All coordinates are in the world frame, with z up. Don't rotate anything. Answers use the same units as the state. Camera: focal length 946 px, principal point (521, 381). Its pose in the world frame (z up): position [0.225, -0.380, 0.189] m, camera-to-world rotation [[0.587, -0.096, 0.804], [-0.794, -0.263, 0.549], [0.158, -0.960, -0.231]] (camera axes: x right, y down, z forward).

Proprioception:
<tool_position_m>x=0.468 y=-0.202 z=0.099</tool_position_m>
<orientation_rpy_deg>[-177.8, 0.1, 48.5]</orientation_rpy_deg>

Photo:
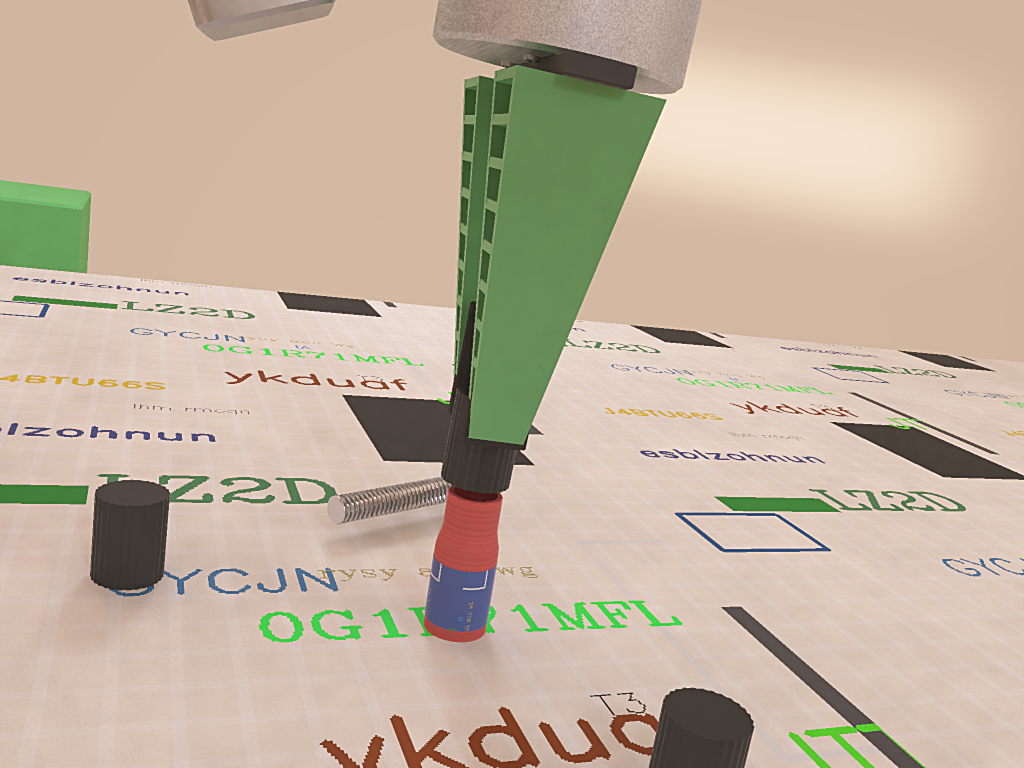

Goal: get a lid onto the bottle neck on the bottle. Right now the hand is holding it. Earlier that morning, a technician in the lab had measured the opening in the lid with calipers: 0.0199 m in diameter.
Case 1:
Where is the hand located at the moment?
x=0.468 y=-0.202 z=0.099
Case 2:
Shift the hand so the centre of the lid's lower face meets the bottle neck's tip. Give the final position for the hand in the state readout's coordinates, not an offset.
x=0.466 y=-0.205 z=0.096
